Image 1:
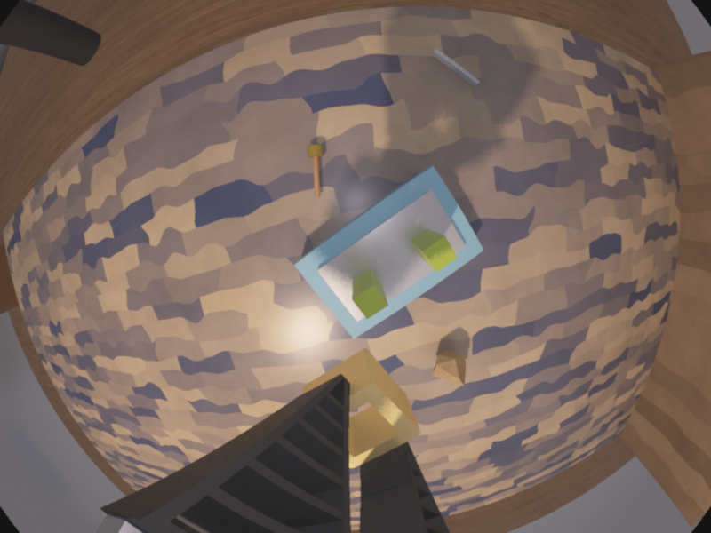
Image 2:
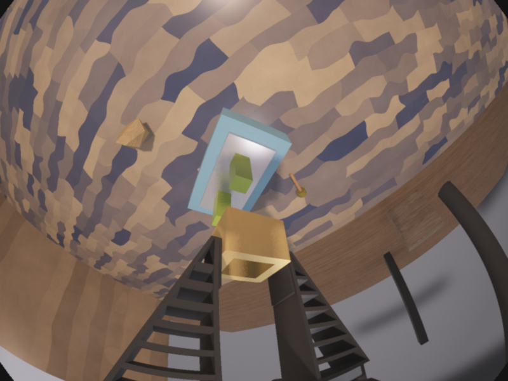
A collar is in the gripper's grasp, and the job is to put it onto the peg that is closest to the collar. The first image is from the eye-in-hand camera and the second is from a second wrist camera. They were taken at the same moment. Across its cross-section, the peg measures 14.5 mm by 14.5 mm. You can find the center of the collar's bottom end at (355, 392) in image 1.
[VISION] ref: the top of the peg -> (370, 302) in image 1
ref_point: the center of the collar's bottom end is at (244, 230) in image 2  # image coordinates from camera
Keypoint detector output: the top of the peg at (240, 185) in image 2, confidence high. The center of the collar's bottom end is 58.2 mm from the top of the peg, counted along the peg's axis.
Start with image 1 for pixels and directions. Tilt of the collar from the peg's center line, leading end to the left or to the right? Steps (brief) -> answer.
Leading end at (355, 392)
20 mm back along its center line: (360, 429)
If it were straight, that would be at (356, 432)
The difference has a component of 4.6 px to the right
At about 3.2 px/mm, that's 4.6 / 3.2 = 1.4 mm
Its tail end leans asin(1.4 / 20) = 4° that way, so its leading end points to the left
Final answer: left

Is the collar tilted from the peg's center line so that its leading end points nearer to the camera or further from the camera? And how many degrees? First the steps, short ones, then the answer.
Leading end at (355, 392)
20 mm back along its center line: (360, 429)
If it were straight, that would be at (356, 432)
The difference has a component of 2.1 px nearer to the camera
At about 1.96 px/mm, that's 2.1 / 1.96 = 1.1 mm
Its tail end leans asin(1.1 / 20) = 3° that way, so its leading end points further from the camera
Final answer: 3° further

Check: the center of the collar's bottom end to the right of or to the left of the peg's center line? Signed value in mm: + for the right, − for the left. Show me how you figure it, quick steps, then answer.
Leading end at (355, 392), peg at (370, 302)
Gap along the axis ≈ 58.2 mm
Pushed straight on, it lands at (355, 324)
Its miss has a component of 16.0 px to the left
Scale that way ≈ 1.8 px/mm
Offset = 16.0 / 1.8 = 8.9 mm
Final answer: -8.9

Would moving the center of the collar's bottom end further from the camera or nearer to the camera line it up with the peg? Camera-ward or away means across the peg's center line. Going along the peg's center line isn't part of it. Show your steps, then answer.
Image 1: leading end at (355, 392), peg at (370, 302)
Image 2: leading end at (244, 230), peg at (240, 185)
Let g be the gap along the axis, d the offset away from image 1's camera, and s the offset to the right in image 1
s ≈ -8.9 mm
In image 1 it looks 33.2 mm out along the axis: 0.38 g + 0.92 d + 0.08 s = 33.2
In image 2 it looks 22.7 mm out along the axis: 0.6 g - 0.67 d + 0.43 s = 22.7
Solving: g = 58.4 mm, d = 12.7 mm
Final answer: nearer
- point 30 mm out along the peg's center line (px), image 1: (373, 327)
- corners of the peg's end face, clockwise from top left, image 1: (351, 300), (373, 285), (388, 305), (367, 319)
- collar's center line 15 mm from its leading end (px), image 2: (245, 257)
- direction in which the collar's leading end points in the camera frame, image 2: [-0.06, -0.69, 0.72]
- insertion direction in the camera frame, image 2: [-0.09, -0.63, 0.77]
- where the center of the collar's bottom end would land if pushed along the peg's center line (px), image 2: (240, 167)
